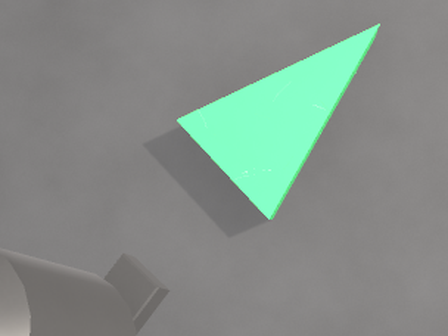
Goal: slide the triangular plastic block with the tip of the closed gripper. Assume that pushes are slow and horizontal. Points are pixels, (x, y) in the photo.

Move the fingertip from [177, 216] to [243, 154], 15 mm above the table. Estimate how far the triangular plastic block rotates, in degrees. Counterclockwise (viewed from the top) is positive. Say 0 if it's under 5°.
0
